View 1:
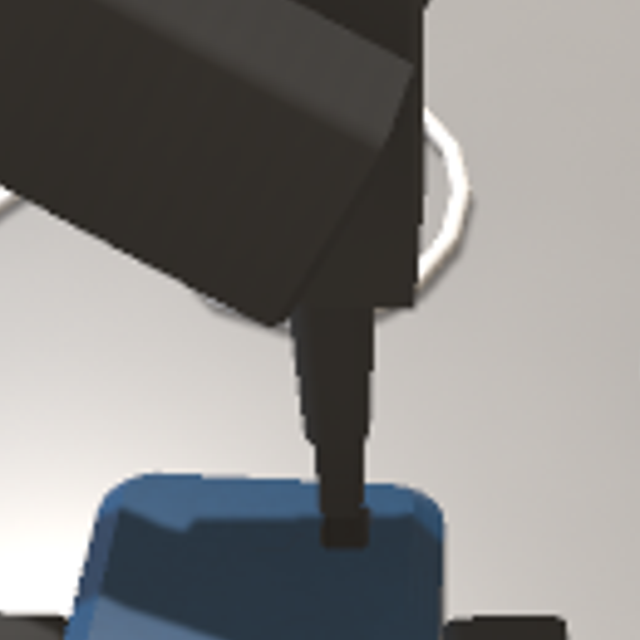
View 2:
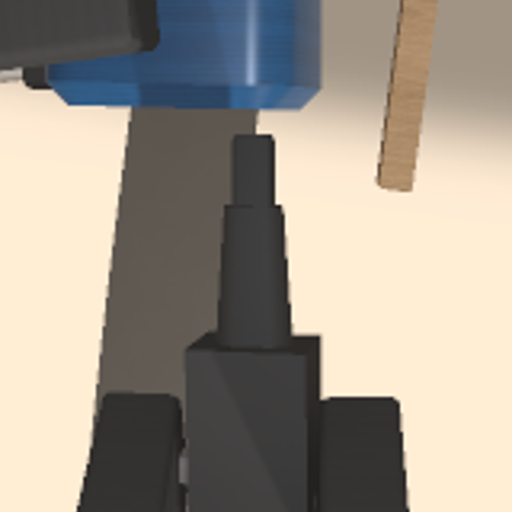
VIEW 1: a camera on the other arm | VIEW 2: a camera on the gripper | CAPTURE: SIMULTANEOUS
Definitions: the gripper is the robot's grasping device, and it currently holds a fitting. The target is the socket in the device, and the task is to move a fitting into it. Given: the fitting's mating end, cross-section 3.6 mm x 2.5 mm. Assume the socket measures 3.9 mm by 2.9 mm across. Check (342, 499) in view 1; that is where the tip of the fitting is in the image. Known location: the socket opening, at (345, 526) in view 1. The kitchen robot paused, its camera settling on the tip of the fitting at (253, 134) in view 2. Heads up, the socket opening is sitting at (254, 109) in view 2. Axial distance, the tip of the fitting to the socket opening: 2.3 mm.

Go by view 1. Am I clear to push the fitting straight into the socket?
Yes. It's lined up and straight, so push it straight in.
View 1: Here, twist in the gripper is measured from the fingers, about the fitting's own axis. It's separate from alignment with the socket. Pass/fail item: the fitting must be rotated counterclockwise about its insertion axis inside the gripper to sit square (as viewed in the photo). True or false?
False
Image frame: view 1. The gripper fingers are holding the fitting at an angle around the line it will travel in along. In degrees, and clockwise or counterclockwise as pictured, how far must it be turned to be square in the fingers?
7 degrees, clockwise
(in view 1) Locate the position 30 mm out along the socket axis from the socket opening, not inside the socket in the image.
(326, 106)
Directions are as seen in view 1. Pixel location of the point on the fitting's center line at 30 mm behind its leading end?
(322, 67)
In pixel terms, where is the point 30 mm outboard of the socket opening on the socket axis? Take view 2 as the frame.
(255, 432)
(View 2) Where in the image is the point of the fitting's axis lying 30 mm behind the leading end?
(256, 456)
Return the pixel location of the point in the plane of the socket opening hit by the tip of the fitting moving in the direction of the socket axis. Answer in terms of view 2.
(253, 109)
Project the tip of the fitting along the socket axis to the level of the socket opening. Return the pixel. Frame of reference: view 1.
(343, 526)
